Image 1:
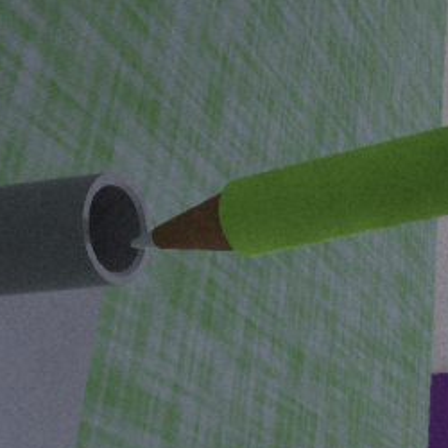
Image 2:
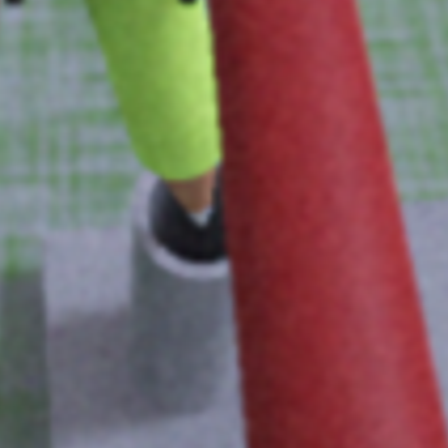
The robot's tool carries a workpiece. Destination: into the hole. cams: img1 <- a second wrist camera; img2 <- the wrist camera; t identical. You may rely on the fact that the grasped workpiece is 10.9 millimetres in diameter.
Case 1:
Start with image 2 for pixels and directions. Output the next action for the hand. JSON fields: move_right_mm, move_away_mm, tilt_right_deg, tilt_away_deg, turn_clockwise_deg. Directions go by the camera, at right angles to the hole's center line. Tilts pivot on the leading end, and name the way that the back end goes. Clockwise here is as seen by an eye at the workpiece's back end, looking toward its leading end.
{"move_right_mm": -0.6, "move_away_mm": 2.7, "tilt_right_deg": 11, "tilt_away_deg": 1, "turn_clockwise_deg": 0}
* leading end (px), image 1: (133, 243)
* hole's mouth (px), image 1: (118, 228)
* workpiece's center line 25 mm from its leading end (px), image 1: (275, 210)
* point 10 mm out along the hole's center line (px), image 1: (180, 221)
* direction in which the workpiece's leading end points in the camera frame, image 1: [-0.90, 0.20, 0.38]
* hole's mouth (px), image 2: (198, 209)
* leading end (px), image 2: (202, 220)
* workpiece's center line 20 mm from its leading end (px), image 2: (178, 131)
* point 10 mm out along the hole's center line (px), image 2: (203, 167)
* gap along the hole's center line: 2.9 mm
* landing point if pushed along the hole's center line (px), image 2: (200, 231)
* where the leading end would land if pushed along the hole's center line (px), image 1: (115, 245)

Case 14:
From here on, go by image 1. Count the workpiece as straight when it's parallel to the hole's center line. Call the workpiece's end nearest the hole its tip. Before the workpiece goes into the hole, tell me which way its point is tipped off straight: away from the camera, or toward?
Away

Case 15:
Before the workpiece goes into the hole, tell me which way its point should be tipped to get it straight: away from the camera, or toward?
Toward
